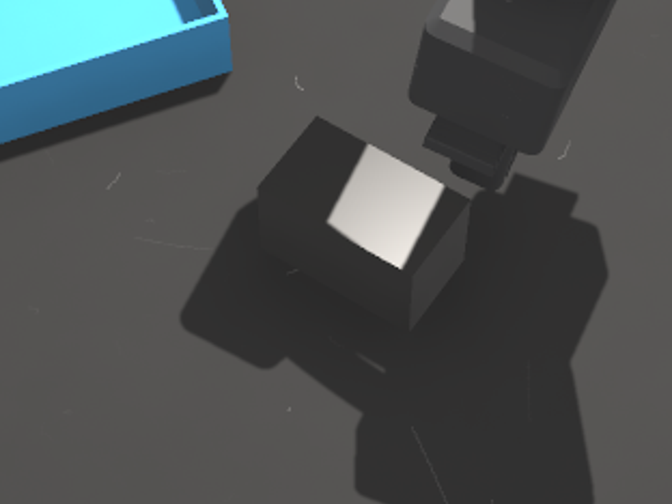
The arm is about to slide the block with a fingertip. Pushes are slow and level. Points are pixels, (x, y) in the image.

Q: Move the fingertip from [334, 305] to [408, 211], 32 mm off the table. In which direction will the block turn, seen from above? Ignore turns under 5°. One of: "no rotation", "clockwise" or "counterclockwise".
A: counterclockwise
